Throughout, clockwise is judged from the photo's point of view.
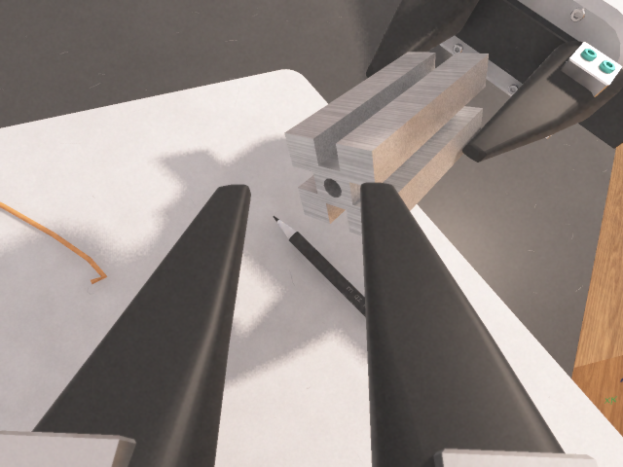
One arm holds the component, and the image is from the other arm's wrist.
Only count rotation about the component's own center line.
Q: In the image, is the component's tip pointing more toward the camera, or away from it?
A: toward
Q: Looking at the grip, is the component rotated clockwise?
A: no
